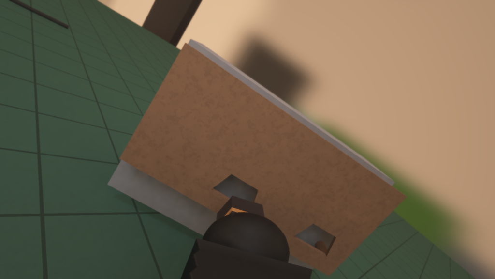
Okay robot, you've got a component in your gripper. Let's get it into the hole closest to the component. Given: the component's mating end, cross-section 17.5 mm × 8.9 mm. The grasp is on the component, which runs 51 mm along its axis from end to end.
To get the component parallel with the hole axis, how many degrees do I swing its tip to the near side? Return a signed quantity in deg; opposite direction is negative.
-1
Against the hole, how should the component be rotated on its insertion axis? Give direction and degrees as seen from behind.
Clockwise 13°
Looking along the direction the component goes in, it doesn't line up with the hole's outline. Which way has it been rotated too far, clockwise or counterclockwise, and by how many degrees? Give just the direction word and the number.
counterclockwise 13
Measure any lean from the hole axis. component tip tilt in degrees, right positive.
-2
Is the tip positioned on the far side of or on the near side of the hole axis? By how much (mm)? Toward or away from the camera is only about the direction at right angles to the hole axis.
Far side, 1.4 mm
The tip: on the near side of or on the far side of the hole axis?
Far side
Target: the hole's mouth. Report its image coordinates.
(237, 191)
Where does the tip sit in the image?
(243, 209)
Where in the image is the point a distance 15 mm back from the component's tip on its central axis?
(244, 237)
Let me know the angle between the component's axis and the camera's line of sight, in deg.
35 deg
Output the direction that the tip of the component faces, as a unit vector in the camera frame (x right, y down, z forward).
[-0.05, -0.33, 0.94]
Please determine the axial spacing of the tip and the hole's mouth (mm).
10.5 mm
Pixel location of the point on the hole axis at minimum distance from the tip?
(237, 206)
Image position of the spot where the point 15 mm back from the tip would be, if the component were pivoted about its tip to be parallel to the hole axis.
(243, 236)
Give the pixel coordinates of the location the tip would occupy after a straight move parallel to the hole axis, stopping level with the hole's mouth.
(242, 194)
